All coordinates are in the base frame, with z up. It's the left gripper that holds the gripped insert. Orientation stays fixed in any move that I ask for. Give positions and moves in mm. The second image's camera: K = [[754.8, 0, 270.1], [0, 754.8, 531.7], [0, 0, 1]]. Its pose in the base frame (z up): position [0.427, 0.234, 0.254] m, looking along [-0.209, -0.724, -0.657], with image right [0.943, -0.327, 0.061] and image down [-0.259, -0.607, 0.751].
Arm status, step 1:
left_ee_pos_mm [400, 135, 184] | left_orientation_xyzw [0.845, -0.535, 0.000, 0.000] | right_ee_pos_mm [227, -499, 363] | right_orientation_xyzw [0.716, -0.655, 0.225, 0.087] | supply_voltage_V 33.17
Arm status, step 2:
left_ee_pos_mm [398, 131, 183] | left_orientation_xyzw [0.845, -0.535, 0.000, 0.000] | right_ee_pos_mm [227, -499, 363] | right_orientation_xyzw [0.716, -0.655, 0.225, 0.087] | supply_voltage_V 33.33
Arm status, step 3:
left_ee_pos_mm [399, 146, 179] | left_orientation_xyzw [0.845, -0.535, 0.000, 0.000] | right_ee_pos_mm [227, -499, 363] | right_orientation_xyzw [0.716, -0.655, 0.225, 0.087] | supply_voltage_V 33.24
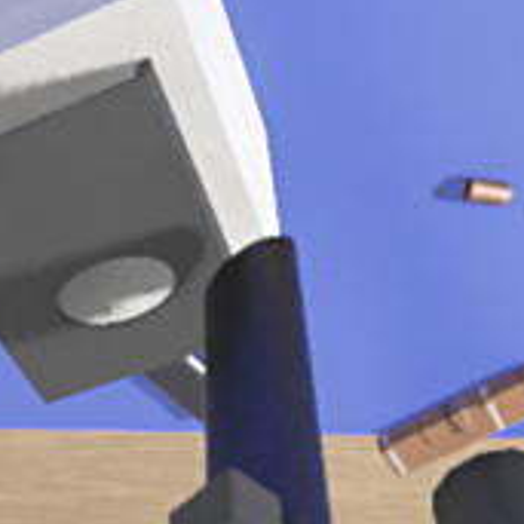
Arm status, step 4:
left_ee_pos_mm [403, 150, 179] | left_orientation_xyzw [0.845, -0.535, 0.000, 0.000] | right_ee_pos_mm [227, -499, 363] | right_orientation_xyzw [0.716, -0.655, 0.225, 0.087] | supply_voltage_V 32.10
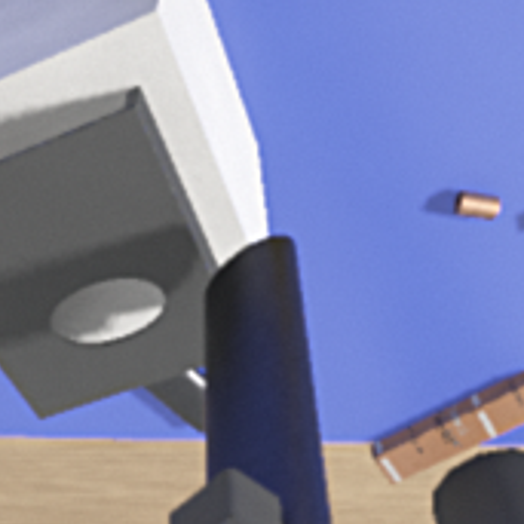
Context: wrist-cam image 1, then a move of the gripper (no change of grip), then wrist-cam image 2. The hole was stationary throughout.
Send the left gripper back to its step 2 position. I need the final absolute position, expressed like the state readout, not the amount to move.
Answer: [398, 131, 183]

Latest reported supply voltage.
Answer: 32.10 V

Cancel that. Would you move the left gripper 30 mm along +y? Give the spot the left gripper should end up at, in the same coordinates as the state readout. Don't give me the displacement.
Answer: [403, 180, 179]
